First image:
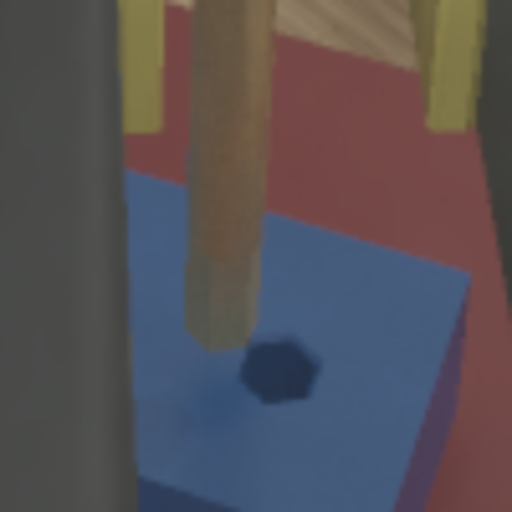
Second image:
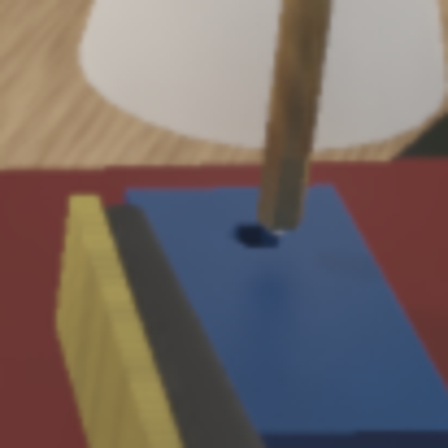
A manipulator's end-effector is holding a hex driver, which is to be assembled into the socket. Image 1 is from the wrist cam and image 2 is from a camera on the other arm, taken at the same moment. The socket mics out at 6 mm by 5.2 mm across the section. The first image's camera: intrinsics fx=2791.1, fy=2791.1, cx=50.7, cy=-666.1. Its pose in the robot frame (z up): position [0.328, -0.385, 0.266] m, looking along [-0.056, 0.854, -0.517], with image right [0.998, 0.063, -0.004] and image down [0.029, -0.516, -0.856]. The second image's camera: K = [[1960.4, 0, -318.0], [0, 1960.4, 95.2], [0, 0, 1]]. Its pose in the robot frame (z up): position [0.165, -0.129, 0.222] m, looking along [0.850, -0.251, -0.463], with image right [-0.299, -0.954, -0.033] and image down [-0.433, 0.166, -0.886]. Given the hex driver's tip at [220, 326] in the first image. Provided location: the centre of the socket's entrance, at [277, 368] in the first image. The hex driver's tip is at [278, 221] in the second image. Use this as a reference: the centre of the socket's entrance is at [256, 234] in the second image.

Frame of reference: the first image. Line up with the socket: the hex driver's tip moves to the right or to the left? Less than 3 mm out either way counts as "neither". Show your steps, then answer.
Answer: Tip at [220, 326], socket at [277, 368]
Gap along the axis ≈ 4.1 mm
Pushed straight in, it lands at [219, 364]
Its miss has a component of 58.2 px to the left
Scale that way ≈ 13.87 px/mm
Offset = 58.2 / 13.87 = 4.2 mm
=> Right
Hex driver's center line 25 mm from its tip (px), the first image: [231, 76]
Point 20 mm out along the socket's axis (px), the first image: [288, 174]
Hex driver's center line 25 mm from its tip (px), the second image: [303, 27]
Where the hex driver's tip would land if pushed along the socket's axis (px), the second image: [275, 251]
